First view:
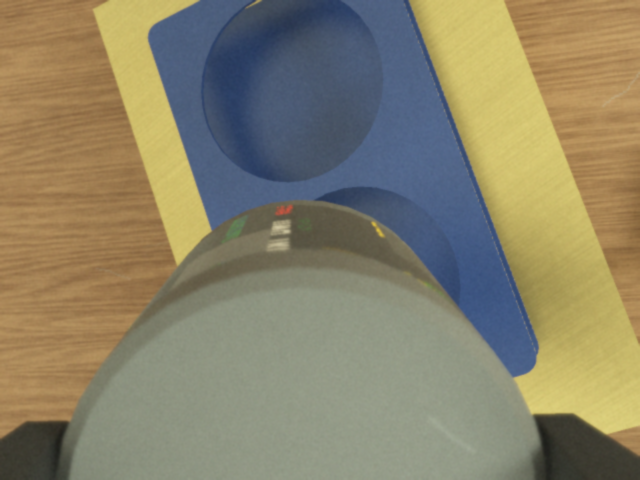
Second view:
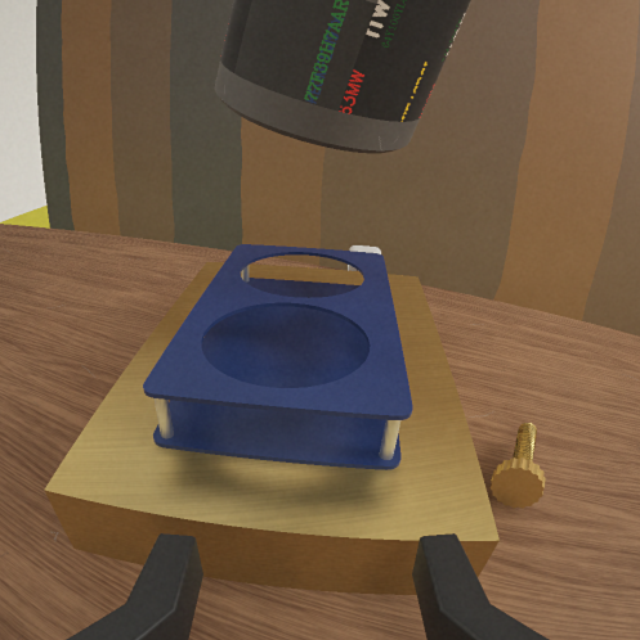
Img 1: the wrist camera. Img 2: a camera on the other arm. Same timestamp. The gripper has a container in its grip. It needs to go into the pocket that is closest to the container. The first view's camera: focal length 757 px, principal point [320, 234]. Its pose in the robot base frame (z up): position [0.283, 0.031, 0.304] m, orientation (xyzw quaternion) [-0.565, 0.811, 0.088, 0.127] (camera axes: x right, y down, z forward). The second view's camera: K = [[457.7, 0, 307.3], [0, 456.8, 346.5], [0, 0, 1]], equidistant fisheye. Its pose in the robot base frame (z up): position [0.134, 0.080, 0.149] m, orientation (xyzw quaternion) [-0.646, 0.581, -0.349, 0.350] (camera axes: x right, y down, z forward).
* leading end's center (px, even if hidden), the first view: [301, 339]
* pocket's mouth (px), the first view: [359, 286]
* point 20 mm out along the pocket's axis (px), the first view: [343, 290]
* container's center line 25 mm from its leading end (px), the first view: [302, 378]
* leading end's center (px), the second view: [313, 110]
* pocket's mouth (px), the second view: [285, 338]
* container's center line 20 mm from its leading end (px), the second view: [332, 51]
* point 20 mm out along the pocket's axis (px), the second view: [286, 292]
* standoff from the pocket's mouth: 0.0870 m
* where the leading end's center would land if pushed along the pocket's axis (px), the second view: [302, 351]
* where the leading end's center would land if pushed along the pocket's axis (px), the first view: [388, 304]
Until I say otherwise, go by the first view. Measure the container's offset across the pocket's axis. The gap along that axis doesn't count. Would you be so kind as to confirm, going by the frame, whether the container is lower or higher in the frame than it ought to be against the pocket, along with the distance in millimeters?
Lower, 5.8 mm
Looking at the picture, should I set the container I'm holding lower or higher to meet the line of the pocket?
higher
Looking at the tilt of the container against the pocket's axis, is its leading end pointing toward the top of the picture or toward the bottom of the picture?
up
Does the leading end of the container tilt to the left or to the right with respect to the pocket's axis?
left
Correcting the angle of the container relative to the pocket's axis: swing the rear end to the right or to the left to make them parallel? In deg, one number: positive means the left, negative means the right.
+19
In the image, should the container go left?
Yes
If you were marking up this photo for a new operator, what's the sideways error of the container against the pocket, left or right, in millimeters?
Right, 9.9 mm
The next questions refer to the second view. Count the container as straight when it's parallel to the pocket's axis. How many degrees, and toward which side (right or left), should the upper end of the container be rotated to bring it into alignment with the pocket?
13° to the left
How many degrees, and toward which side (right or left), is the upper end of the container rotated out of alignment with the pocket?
13° to the right
